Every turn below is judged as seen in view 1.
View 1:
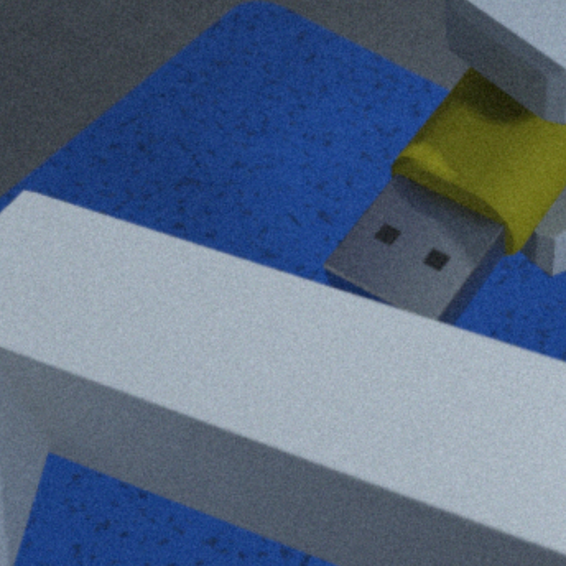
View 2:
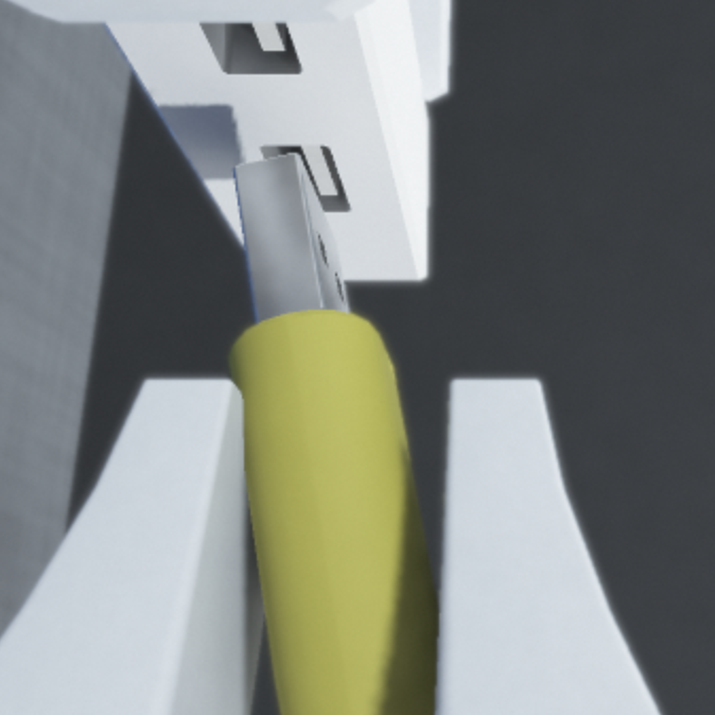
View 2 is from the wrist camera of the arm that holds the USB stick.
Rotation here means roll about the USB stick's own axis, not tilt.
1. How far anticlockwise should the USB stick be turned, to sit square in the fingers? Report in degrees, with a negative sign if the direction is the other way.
4
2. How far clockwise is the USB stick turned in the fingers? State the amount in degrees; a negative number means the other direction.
4
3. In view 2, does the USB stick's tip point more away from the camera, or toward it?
away
